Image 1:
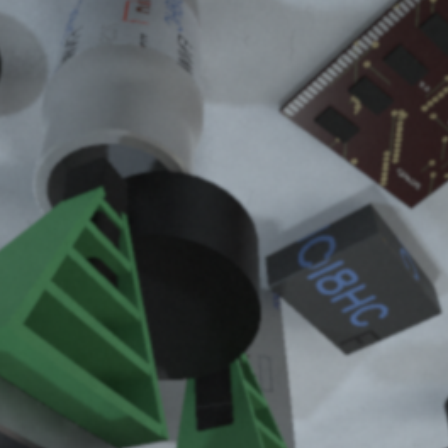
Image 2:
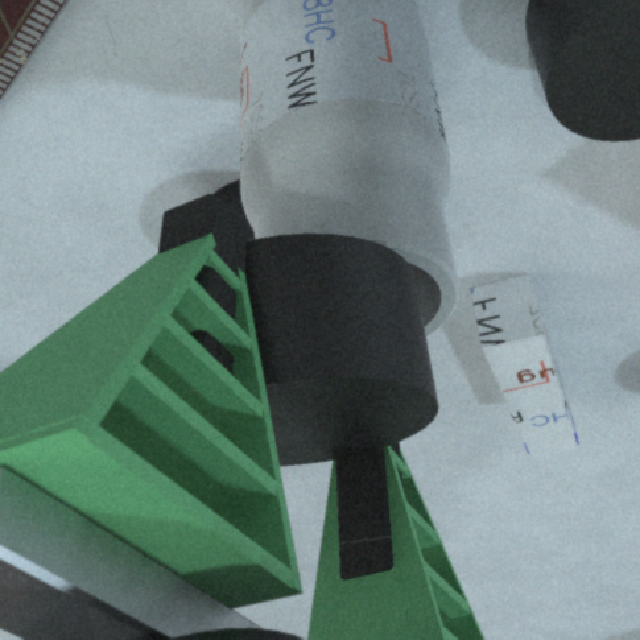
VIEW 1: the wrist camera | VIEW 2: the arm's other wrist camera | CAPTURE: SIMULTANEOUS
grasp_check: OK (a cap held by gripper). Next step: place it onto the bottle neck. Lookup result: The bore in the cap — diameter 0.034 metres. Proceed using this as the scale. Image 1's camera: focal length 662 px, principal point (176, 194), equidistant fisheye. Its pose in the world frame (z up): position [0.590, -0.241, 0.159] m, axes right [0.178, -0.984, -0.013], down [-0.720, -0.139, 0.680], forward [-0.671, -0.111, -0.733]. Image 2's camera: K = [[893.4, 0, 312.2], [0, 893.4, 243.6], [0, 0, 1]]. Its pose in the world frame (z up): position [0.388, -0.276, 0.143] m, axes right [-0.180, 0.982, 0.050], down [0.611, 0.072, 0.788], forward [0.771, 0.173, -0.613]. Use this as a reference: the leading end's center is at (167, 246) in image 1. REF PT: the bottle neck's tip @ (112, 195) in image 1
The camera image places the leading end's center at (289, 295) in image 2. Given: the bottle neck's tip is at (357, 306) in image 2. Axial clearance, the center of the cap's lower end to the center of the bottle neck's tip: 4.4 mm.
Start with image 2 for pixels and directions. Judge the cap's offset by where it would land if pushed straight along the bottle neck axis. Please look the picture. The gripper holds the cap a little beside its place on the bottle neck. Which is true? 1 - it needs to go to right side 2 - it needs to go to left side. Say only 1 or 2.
1
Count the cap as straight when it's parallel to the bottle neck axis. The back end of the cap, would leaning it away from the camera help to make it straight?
No
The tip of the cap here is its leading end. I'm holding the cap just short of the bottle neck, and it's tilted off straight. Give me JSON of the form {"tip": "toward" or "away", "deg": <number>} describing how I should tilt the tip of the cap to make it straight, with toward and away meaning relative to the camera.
{"tip": "away", "deg": 9}
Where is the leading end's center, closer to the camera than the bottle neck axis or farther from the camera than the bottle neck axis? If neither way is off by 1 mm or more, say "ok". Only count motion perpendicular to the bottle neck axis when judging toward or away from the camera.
closer
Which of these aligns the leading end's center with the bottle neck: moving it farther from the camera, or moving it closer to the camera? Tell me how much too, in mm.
farther, 10.5 mm
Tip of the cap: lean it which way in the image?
Right
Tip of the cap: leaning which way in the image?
Left
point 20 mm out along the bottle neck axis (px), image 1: (103, 273)
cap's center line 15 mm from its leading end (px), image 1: (160, 297)
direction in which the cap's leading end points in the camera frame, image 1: [0.07, -0.56, 0.83]
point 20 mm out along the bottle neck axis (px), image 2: (369, 421)
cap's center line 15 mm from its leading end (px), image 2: (299, 393)
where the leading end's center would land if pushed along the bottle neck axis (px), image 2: (288, 271)
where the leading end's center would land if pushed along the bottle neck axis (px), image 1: (168, 231)
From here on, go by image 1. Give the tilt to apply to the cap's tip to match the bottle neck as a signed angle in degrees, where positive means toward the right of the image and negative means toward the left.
-4°
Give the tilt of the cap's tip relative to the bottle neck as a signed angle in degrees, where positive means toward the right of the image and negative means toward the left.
+4°
